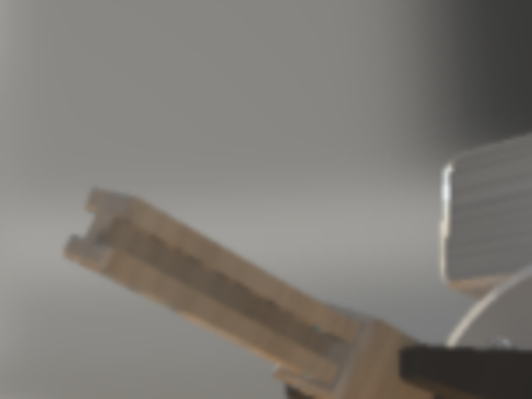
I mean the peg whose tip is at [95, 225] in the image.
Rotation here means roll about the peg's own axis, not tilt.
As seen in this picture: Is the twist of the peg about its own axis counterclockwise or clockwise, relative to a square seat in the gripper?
Clockwise

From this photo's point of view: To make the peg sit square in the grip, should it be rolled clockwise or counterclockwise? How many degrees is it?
Counterclockwise, 26°

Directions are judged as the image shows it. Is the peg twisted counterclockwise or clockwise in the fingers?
Clockwise
